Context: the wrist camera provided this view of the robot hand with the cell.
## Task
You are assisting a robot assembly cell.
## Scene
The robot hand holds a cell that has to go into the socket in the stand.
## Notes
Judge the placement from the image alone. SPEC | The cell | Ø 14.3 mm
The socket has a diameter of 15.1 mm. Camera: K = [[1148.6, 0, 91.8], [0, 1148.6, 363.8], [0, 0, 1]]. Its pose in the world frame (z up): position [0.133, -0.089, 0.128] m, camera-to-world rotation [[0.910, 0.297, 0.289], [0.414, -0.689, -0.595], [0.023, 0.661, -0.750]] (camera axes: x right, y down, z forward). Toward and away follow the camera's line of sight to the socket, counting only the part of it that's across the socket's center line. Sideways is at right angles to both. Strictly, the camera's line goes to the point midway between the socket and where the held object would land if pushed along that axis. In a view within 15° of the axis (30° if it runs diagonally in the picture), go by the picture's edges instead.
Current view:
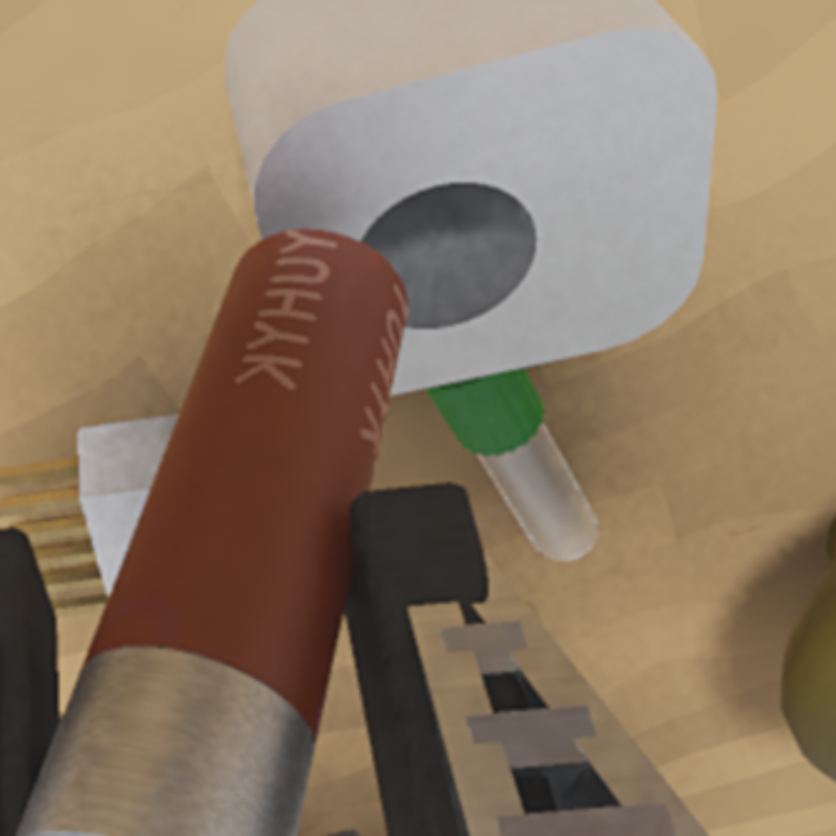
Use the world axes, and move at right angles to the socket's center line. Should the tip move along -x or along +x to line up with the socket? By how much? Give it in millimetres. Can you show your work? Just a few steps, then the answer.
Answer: Move right ≈ 10.4 mm, along [0.66, 0.75, 0.00]
Move farther from the camera ≈ 3.7 mm, along [0.75, -0.66, 0.00]
x: 10.4 × 0.66 + 3.7 × 0.75 = 9.6 mm
Final answer: +x, 9.6 mm
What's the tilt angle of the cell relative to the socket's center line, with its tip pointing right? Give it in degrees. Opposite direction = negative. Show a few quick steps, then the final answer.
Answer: Tip at [318, 297]
30 mm back along its center line: [228, 597]
If it were straight, that would be at [401, 599]
The difference has a component of 162.8 px left
At about 16.01 px/mm, that's 162.8 / 16.01 = 10.2 mm
Its tail end leans asin(10.2 / 30) = 20° that way, so its tip points right
Final answer: 20
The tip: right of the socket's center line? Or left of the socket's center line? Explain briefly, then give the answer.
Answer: Tip at [318, 297], socket at [443, 259]
Gap along the axis ≈ 3.8 mm
Pushed straight in, it lands at [310, 269]
Its miss has a component of 128.9 px left
Scale that way ≈ 12.44 px/mm
Offset = 128.9 / 12.44 = 10.4 mm
Final answer: left
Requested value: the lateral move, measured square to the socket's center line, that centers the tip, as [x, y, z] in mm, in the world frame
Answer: [9.6, 5.3, 0.0]
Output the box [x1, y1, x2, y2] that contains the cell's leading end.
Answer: [232, 226, 409, 362]
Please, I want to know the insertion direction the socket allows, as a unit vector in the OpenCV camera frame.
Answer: [-0.02, -0.66, 0.75]
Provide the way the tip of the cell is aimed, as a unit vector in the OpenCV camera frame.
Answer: [0.32, -0.67, 0.67]
